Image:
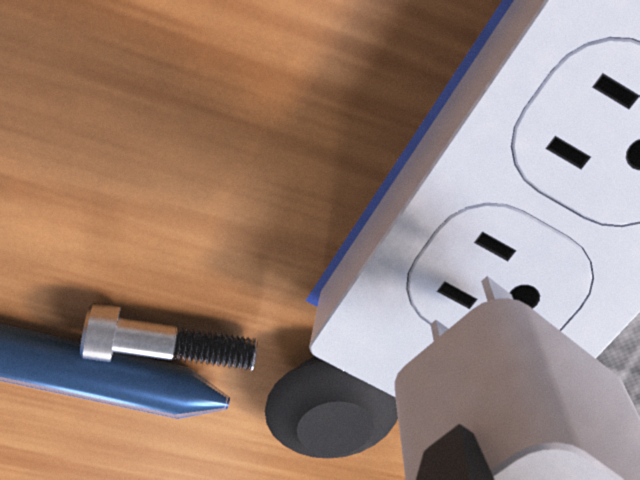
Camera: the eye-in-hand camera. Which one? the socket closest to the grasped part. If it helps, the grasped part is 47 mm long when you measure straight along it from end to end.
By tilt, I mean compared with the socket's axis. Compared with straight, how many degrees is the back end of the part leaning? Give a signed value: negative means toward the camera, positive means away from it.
+5°

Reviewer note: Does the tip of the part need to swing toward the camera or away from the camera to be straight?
The tip needs to swing 5° away from the camera.

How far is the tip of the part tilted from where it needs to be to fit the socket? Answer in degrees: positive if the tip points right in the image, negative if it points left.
-5°

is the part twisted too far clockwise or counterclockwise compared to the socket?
clockwise

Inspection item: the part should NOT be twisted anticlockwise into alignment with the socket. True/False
False

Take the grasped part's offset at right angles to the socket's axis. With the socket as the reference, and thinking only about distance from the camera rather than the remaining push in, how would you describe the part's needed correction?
Closer to the camera

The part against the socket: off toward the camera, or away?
away

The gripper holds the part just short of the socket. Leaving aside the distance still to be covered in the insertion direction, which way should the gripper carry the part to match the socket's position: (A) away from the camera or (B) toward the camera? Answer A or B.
B

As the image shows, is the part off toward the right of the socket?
No

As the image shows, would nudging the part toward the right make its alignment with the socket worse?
No

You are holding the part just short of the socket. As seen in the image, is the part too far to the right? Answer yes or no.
No
